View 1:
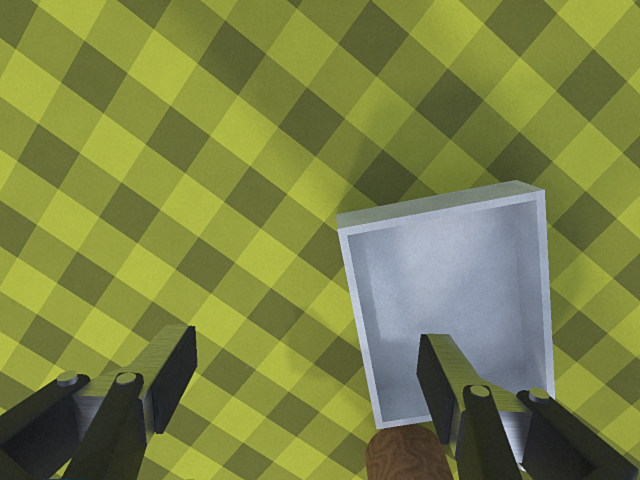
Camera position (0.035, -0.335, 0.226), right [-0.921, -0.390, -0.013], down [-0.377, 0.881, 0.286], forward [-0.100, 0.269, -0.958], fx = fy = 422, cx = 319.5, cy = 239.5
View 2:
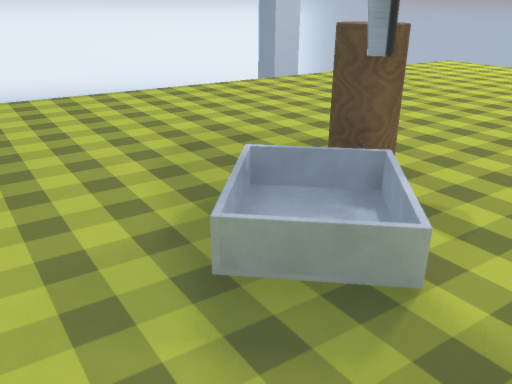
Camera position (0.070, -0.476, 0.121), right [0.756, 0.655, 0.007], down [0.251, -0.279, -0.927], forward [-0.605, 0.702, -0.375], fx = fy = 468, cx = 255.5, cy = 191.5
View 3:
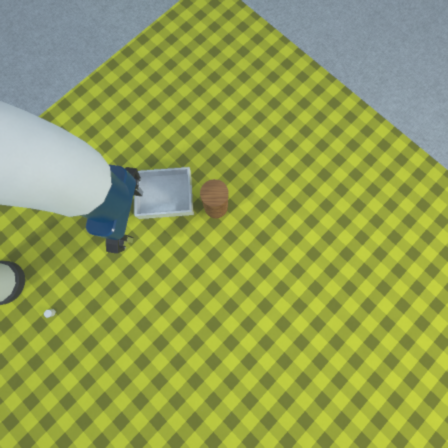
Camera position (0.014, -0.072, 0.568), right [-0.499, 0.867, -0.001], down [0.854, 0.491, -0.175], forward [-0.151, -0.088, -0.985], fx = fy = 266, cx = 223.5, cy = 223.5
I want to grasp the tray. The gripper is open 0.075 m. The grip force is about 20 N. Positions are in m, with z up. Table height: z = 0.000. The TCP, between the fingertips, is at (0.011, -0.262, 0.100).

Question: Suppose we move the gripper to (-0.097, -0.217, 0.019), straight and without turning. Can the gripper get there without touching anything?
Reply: No

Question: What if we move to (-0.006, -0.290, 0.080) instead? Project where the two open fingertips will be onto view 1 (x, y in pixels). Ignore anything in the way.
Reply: (279, 271) and (482, 278)

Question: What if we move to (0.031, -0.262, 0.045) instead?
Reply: (190, 268) and (354, 273)
